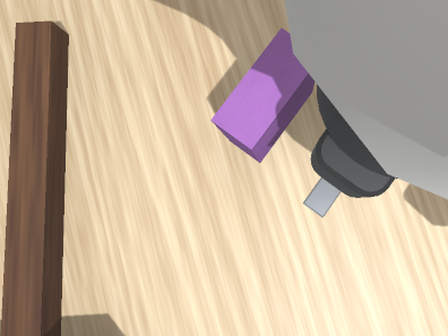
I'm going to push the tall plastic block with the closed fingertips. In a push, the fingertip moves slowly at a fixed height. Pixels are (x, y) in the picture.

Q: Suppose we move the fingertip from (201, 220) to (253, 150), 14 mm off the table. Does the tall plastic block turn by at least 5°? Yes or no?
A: No
